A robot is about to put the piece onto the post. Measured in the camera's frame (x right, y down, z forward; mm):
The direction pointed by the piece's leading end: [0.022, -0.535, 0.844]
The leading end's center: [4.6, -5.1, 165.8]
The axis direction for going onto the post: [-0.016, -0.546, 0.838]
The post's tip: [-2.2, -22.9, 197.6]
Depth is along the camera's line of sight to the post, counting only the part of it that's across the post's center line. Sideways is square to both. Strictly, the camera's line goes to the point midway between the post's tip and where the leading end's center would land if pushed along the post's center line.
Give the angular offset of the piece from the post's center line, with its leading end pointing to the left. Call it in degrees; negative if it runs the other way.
-2.1

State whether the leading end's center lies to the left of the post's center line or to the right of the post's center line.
Right

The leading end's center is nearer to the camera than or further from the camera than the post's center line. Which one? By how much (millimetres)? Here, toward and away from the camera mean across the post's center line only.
Nearer, 2.1 mm

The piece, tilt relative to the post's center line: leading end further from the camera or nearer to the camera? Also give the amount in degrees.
Further, 0.8°
